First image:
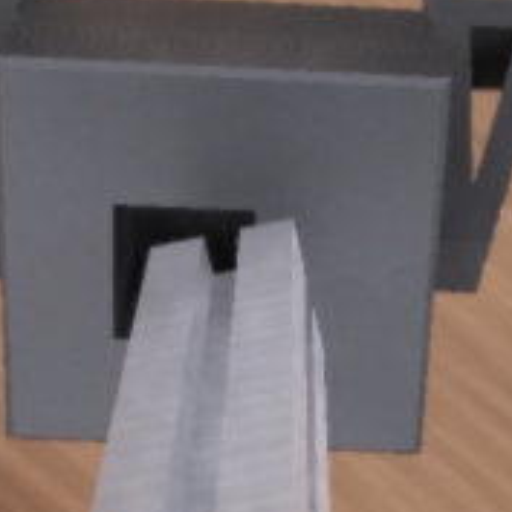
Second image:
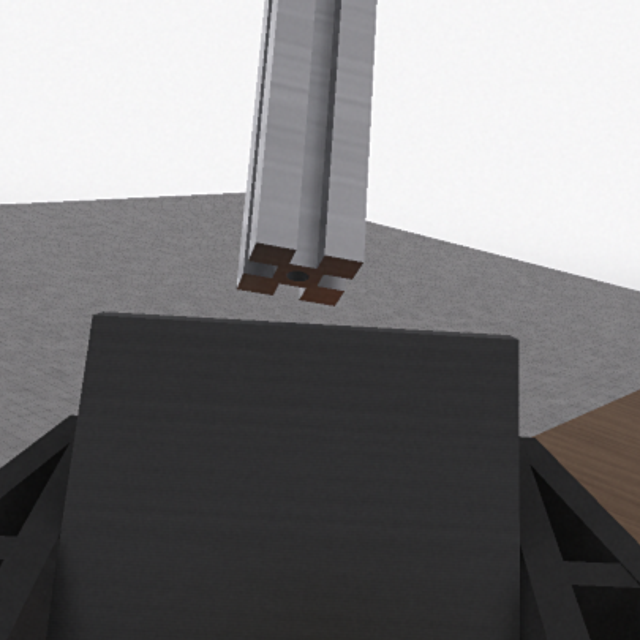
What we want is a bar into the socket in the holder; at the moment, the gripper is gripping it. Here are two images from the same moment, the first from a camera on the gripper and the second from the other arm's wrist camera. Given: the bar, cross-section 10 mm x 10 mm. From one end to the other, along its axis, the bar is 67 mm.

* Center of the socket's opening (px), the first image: (183, 275)
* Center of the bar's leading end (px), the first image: (238, 300)
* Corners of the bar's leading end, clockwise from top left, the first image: (150, 248), (292, 218), (323, 351), (186, 379)
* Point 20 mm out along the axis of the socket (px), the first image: (167, 376)
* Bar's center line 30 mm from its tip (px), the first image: (223, 486)
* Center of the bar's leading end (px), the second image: (297, 276)
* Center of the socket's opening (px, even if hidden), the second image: (337, 391)
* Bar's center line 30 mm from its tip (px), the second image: (317, 17)
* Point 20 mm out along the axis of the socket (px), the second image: (348, 203)
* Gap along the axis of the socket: 10.6 mm
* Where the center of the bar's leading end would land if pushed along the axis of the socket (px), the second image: (289, 381)
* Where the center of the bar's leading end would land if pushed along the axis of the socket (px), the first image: (242, 252)
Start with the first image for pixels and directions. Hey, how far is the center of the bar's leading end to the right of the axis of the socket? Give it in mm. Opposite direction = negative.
4.2
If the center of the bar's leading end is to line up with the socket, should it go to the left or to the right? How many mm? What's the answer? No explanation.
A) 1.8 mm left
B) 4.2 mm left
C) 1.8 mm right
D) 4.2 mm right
B
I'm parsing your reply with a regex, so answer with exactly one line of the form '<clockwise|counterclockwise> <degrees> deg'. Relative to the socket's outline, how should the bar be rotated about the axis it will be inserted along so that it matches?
clockwise 15 deg
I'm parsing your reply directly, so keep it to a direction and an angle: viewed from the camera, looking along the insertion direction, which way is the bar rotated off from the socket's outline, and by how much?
counterclockwise 15°
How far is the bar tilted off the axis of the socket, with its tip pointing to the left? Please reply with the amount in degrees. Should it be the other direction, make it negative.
0
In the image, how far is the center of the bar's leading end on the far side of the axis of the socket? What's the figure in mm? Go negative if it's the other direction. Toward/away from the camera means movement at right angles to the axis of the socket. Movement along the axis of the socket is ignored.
-2.5
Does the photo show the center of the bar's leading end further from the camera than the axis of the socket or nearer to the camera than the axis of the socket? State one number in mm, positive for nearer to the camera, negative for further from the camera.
2.5
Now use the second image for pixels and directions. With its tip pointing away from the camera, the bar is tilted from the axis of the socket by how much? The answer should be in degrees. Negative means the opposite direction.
0
